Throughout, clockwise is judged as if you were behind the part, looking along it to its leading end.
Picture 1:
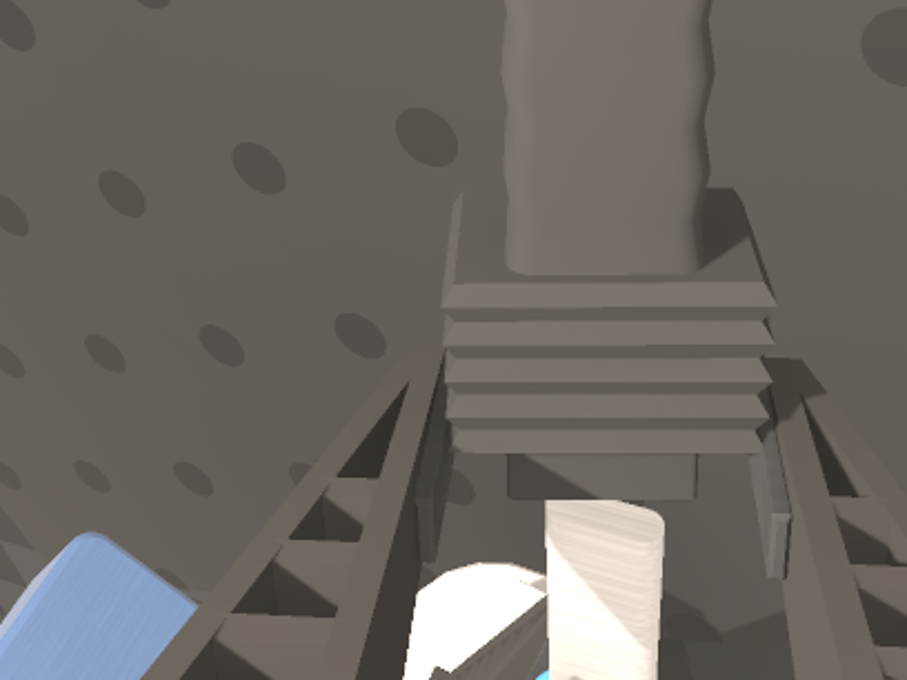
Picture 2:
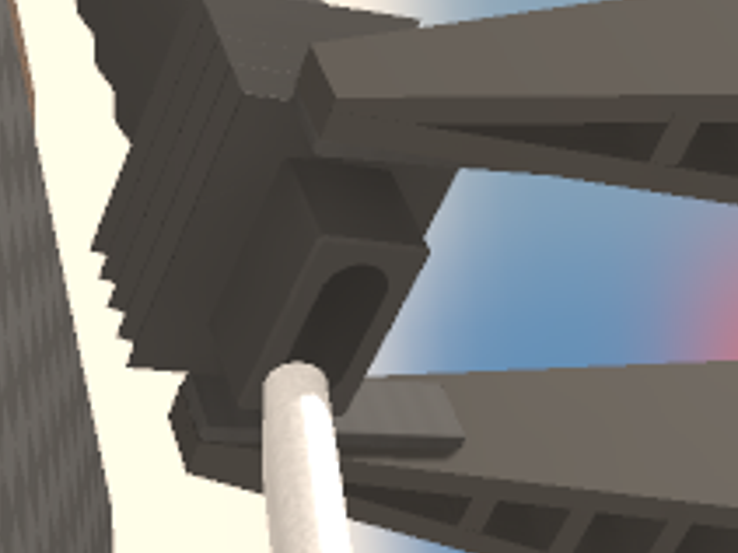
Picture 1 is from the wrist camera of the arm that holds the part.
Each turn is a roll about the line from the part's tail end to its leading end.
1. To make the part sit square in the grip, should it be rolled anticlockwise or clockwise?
Clockwise
